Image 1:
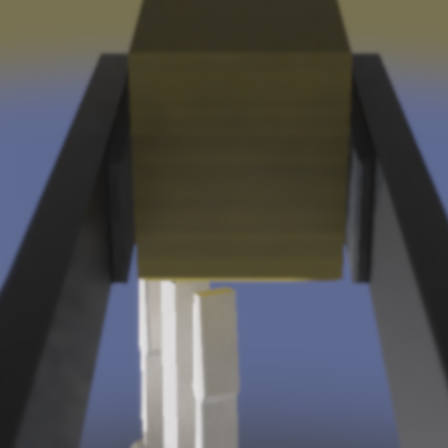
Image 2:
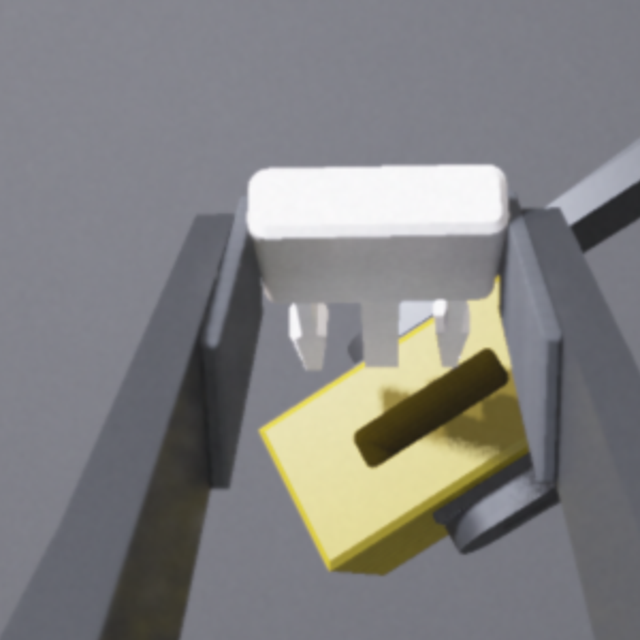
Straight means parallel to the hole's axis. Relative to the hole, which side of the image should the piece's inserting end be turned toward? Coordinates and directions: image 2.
Right
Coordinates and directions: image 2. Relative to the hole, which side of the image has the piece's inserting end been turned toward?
Left
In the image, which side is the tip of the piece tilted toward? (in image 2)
Left
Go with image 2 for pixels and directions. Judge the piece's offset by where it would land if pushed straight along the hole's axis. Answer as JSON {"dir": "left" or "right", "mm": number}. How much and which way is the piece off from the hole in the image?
{"dir": "left", "mm": 4.2}
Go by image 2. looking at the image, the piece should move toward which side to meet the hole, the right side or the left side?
the right side
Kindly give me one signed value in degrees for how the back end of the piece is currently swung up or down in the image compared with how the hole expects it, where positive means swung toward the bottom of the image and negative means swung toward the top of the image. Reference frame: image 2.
-8°
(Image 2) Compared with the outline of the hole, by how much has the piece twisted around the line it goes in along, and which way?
Clockwise, 27°.
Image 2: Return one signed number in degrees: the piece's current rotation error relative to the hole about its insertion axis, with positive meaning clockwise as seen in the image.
27
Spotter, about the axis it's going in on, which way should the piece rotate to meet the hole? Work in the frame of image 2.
Counterclockwise
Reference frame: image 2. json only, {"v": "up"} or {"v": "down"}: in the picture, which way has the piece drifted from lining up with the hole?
{"v": "up"}
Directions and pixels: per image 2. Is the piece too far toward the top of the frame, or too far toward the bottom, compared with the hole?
Too far toward the top
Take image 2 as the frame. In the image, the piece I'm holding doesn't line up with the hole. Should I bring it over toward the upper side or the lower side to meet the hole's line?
lower
